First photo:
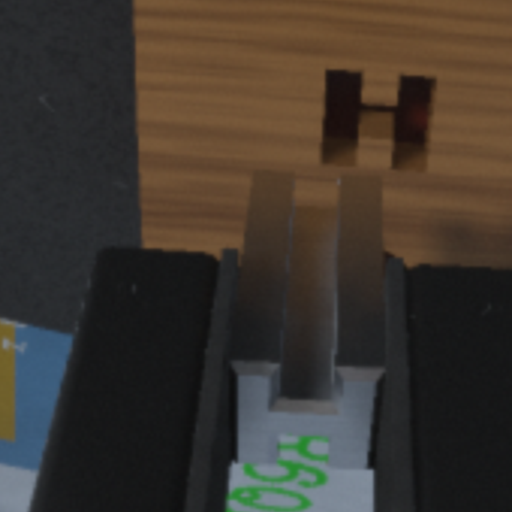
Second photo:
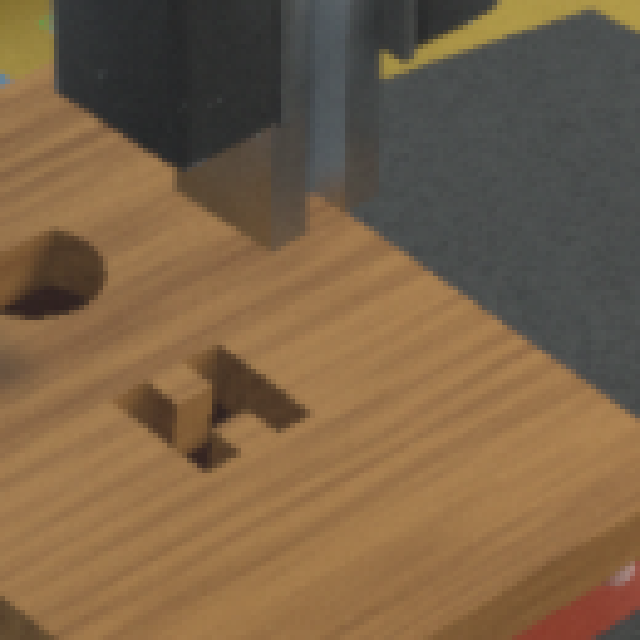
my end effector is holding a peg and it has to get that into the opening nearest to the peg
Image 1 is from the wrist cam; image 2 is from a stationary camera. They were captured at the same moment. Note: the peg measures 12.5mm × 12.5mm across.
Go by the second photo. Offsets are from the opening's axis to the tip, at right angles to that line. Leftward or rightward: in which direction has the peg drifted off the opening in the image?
Rightward
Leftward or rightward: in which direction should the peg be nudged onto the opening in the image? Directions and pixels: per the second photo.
Leftward
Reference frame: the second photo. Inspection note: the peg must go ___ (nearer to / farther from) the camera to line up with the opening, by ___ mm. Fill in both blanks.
Nearer to, 4 mm
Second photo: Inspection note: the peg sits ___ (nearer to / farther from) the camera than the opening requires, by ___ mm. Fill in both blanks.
Farther from, 4 mm
